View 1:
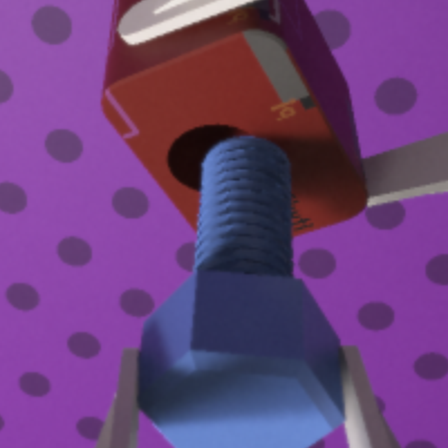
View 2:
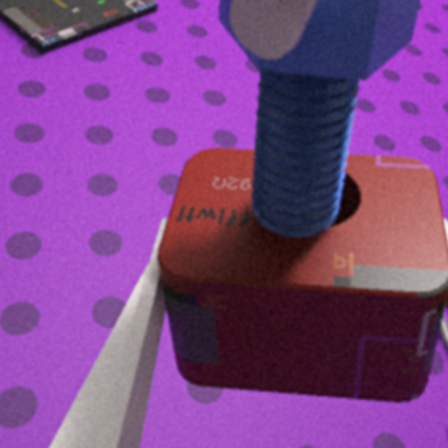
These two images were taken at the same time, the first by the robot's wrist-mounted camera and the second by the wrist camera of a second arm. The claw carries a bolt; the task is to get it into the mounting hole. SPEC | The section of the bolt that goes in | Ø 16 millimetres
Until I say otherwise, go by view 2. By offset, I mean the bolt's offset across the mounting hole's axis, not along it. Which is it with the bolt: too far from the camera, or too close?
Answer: Too close to the camera, 4.3 mm.
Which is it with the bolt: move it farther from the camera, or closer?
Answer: Move it farther from the camera, 4.3 mm.
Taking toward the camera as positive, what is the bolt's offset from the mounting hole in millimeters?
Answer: 4.3 mm
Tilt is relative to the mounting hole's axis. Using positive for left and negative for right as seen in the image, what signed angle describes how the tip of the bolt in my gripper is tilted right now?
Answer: 5°
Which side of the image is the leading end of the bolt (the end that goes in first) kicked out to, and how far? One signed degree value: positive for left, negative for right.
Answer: 5°
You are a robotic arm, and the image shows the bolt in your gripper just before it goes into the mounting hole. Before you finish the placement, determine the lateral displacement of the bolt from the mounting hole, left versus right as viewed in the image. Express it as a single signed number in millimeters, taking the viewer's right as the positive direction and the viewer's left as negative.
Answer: -3.7 mm
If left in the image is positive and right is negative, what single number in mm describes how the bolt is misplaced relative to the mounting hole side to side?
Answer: +3.7 mm
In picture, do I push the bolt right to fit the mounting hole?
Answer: Yes
